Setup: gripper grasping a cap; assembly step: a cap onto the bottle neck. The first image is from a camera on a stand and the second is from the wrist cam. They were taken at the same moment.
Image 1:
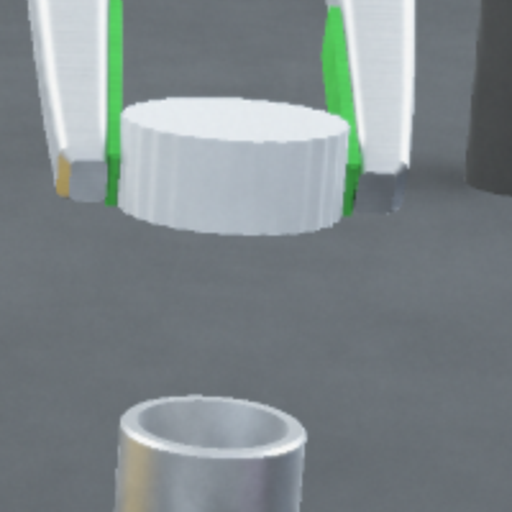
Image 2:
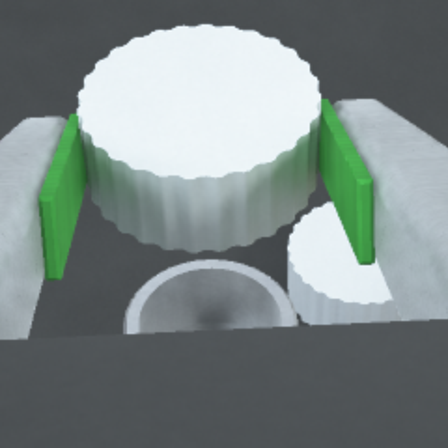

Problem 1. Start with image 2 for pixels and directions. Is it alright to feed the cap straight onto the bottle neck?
Yes. It's lined up and straight, so slide it straight on.
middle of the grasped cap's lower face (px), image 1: (228, 208)
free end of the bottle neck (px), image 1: (212, 423)
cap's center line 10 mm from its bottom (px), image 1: (233, 141)
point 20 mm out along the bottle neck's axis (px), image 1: (222, 296)
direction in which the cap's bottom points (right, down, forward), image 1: [-0.04, 0.95, 0.30]
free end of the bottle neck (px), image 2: (209, 321)
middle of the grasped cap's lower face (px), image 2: (201, 168)
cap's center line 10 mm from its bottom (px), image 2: (199, 114)
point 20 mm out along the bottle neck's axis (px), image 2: (205, 234)
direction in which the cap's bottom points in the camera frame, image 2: [0.07, 0.75, 0.65]
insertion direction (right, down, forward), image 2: [0.07, 0.75, 0.65]
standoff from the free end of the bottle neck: 33.3 mm
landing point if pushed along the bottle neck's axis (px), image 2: (209, 321)
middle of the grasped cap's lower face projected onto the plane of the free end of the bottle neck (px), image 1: (212, 423)
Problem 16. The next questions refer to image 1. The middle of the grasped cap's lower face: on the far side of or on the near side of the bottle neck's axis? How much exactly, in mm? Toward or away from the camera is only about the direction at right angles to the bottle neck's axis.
0.0 mm
